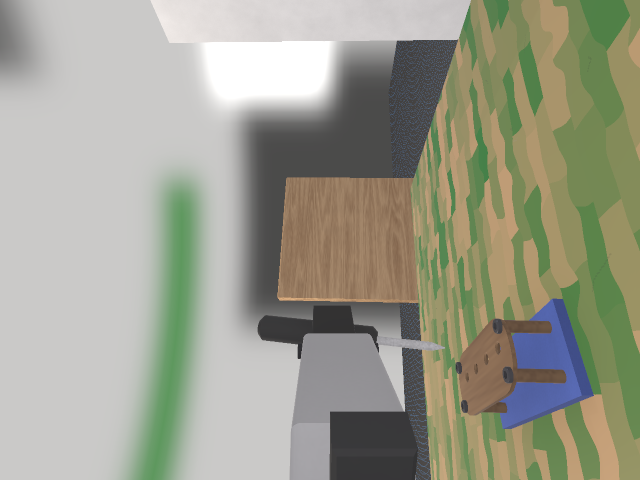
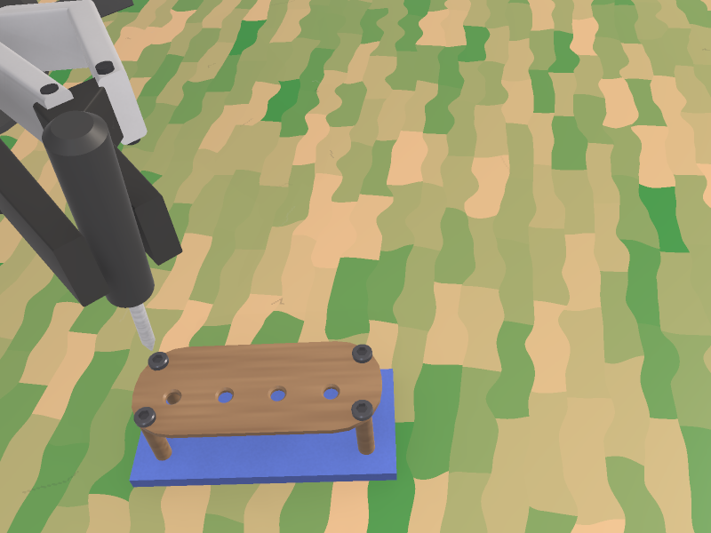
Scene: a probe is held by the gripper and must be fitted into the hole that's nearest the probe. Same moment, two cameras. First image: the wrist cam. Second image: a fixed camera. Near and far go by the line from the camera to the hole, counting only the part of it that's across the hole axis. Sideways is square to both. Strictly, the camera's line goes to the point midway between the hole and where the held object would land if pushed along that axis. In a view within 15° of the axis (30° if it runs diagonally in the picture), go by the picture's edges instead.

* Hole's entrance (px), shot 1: (497,347)
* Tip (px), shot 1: (444,347)
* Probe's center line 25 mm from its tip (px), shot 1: (382,340)
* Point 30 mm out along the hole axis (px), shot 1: (423,346)
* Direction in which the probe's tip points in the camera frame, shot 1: [0.97, 0.06, -0.23]
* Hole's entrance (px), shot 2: (172,397)
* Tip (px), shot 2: (151,350)
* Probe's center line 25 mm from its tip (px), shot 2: (133,298)
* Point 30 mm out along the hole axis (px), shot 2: (142,331)
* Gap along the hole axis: 21 mm
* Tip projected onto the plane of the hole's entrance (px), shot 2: (172,395)
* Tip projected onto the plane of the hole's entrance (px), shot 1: (498,349)
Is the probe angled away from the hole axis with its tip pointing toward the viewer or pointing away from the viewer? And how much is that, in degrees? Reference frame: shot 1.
Toward, 9.4 degrees
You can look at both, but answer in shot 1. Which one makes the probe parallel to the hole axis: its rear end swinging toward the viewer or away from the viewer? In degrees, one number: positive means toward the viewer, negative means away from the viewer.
9.4
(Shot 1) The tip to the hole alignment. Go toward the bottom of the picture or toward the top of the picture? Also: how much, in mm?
Up, 1 mm
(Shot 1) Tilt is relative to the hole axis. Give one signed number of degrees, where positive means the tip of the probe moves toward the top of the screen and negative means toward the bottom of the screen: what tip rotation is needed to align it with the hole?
5.1
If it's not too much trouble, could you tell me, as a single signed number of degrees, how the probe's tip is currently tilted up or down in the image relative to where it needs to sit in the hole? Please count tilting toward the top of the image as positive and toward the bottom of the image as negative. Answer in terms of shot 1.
-5.1°
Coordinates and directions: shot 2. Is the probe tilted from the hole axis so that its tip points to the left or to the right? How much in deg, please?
Left, 2.4 degrees
